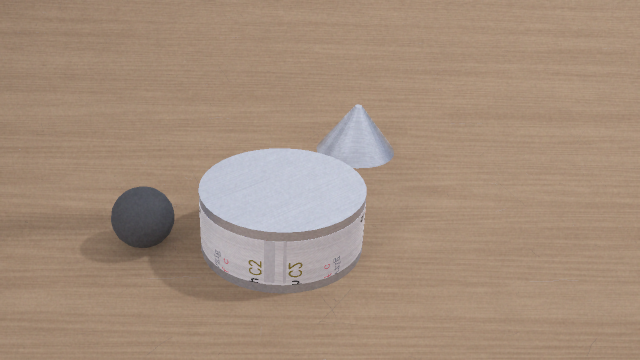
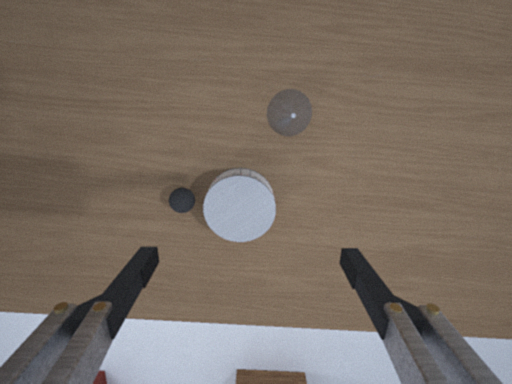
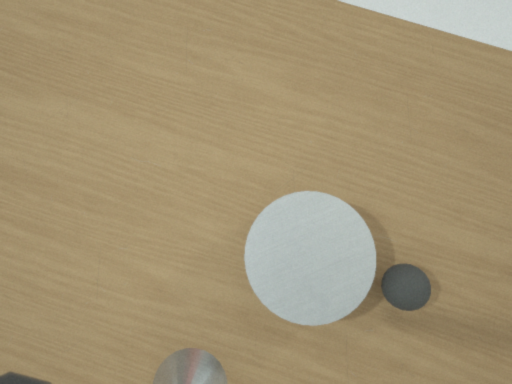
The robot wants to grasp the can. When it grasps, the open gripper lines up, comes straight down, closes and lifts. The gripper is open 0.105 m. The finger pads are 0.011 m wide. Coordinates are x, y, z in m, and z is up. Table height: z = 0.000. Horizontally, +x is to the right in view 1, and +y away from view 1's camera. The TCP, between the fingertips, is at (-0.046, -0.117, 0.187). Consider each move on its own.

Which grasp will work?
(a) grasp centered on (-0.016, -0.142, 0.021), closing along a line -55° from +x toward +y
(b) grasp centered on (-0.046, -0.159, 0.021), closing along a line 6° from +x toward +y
(b)

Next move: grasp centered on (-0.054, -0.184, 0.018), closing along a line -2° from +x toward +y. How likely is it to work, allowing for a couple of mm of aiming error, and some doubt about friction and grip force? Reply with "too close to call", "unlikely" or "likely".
too close to call

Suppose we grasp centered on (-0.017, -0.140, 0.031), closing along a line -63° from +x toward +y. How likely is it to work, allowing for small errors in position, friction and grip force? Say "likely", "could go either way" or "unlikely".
unlikely

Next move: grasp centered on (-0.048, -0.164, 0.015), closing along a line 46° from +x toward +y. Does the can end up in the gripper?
Yes.

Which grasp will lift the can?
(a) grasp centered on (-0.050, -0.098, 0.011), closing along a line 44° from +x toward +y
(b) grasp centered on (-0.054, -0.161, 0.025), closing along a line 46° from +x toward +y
(b)
